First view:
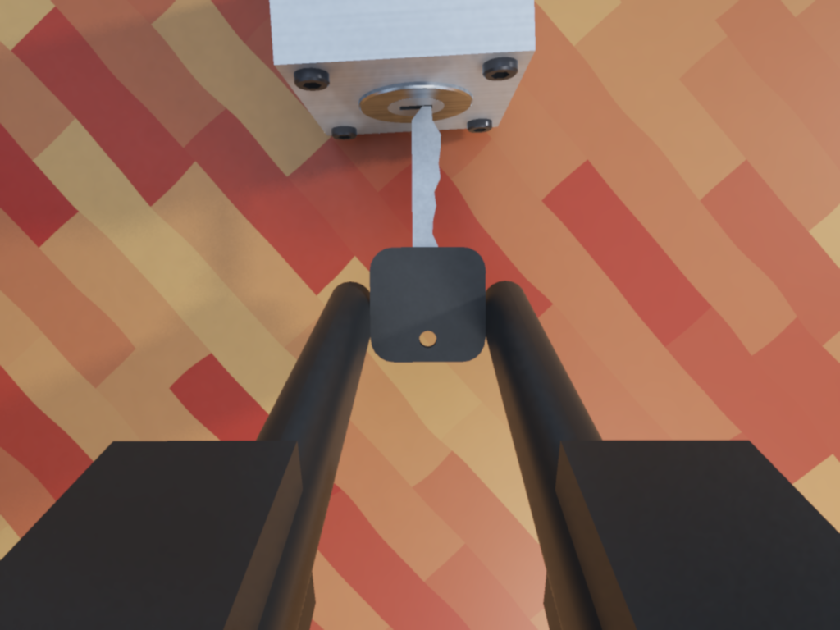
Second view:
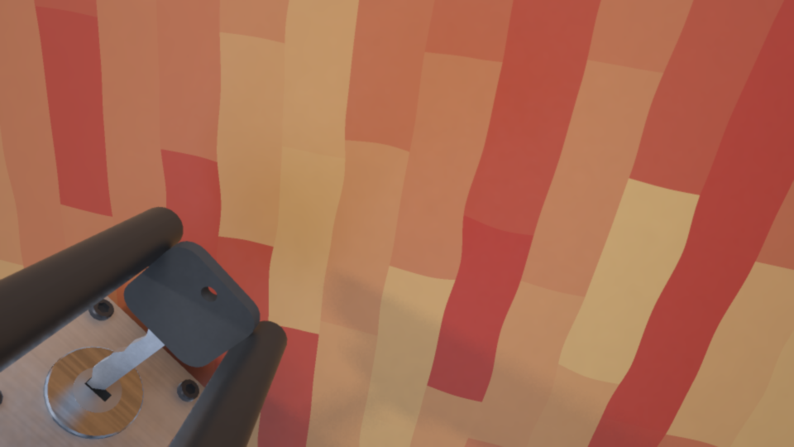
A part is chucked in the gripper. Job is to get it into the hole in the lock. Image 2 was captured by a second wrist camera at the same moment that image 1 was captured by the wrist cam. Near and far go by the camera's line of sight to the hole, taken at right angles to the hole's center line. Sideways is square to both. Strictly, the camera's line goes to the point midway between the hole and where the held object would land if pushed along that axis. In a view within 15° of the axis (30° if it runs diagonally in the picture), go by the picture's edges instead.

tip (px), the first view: (426, 107)
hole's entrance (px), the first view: (415, 107)
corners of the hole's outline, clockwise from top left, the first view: (399, 106), (432, 104), (432, 108), (400, 110)
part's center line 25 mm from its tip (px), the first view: (427, 219)
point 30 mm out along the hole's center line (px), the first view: (422, 240)
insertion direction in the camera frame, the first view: [-0.05, -1.00, -0.09]
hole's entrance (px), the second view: (98, 389)
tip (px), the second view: (92, 382)
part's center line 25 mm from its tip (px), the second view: (144, 342)
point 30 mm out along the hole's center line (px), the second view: (158, 338)
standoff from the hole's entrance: 0 mm
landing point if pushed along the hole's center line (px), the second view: (91, 382)
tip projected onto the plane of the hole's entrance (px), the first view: (426, 106)

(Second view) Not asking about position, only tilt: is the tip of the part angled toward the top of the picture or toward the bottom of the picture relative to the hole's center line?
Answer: up

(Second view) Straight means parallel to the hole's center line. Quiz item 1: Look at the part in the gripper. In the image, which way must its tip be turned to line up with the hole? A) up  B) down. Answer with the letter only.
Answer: B
